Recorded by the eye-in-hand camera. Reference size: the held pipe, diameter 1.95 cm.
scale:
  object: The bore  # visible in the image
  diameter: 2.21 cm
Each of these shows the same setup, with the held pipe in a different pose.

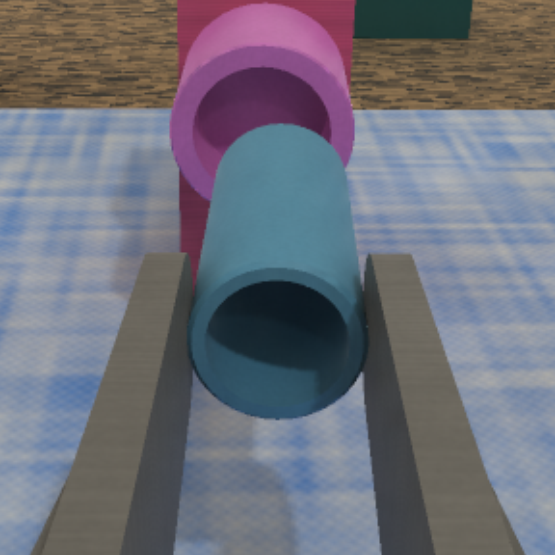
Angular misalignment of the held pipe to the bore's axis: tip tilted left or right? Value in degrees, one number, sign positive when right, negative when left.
1

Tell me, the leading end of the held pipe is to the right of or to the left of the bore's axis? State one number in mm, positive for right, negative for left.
3
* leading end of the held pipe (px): (281, 187)

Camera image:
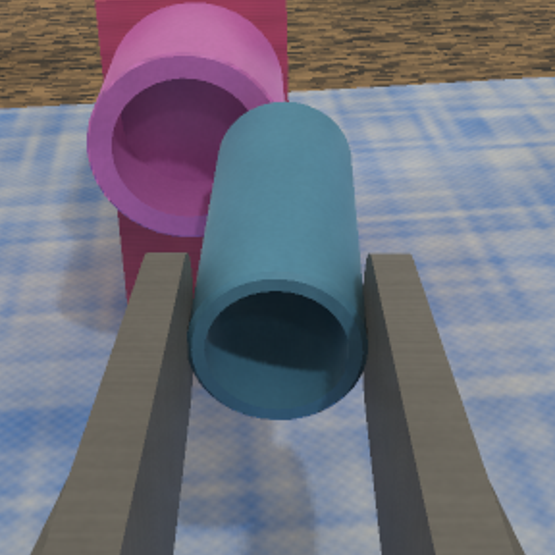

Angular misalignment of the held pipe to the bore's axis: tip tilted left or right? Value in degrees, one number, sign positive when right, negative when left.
2

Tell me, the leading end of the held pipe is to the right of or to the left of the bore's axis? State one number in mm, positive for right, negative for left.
15
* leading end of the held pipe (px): (284, 164)

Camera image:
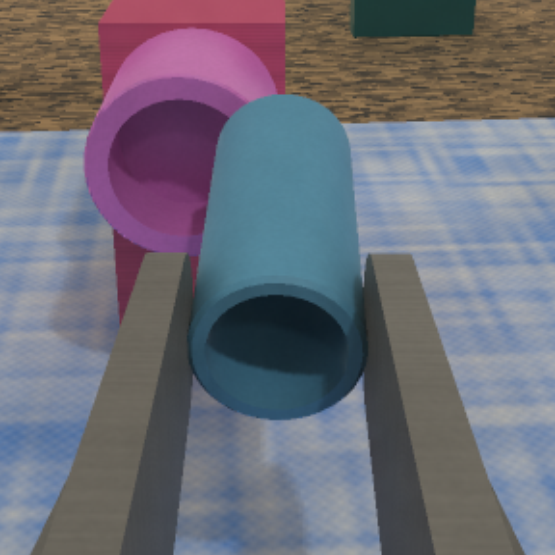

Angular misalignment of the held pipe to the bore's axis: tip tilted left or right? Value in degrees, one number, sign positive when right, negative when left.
0

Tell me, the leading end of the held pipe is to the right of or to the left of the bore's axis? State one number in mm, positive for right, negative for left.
15
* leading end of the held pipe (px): (283, 156)

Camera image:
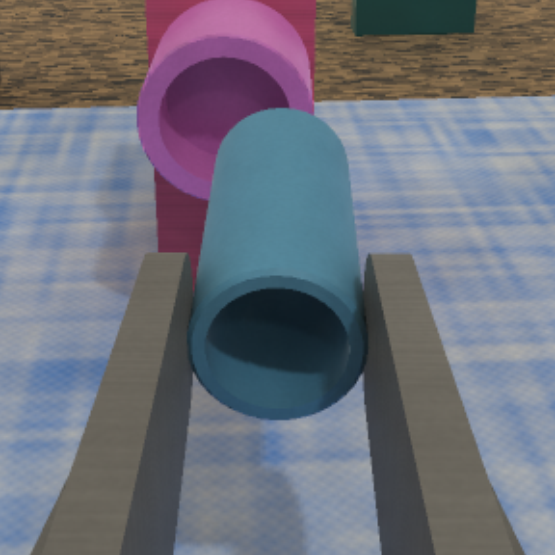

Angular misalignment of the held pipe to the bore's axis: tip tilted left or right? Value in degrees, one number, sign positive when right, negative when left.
1

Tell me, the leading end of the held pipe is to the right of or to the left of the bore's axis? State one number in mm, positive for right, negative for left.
9
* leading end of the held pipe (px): (281, 170)

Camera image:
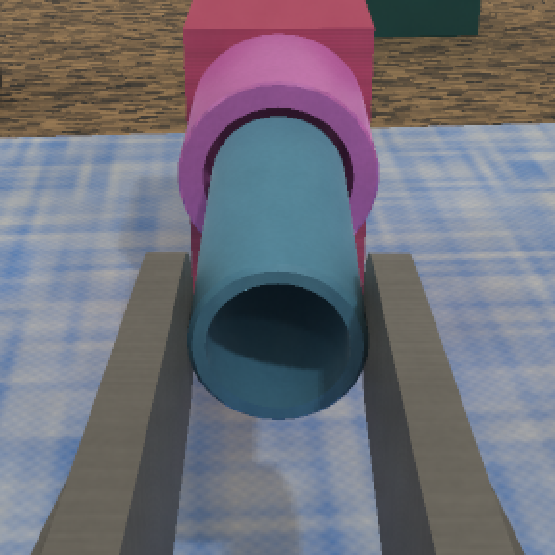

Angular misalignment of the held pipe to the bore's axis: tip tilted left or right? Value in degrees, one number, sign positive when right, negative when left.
0

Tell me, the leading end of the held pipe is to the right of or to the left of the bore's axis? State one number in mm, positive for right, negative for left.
0
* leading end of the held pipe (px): (278, 179)

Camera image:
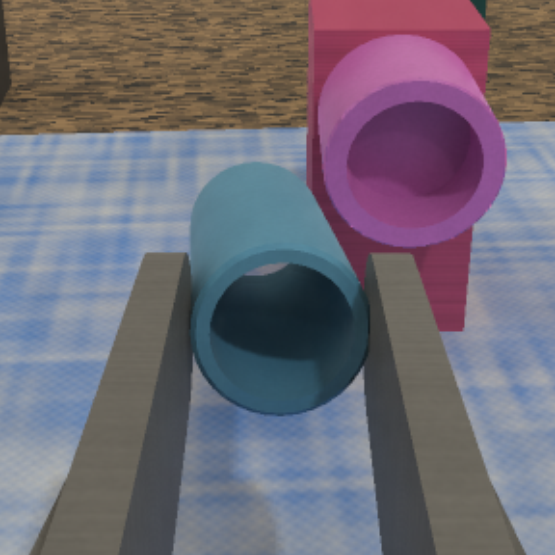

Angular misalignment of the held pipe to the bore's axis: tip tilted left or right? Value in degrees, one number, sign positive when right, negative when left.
-6

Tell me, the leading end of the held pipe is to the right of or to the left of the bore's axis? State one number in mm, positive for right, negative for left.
-26
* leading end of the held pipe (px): (255, 226)

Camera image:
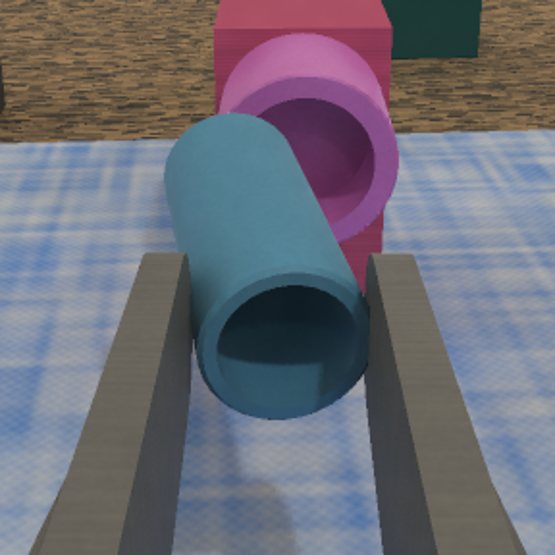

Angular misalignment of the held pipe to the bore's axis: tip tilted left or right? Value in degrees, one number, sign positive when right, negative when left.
-10

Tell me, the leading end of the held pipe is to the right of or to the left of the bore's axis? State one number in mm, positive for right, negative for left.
-11
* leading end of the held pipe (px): (230, 176)

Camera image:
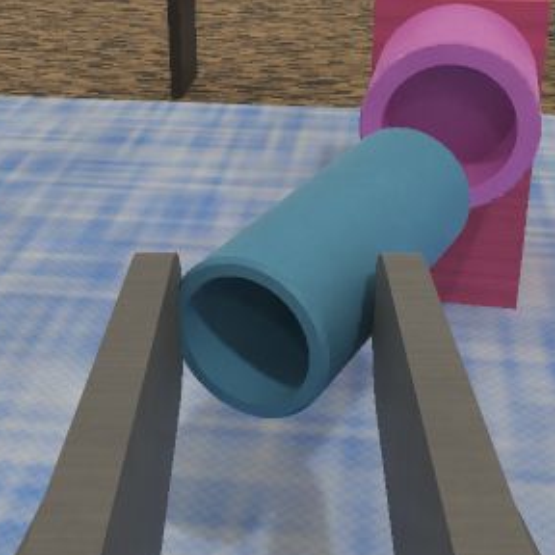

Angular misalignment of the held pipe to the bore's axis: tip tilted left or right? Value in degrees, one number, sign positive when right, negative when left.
17

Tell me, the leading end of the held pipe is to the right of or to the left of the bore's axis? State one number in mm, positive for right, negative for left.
-5
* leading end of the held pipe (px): (403, 193)
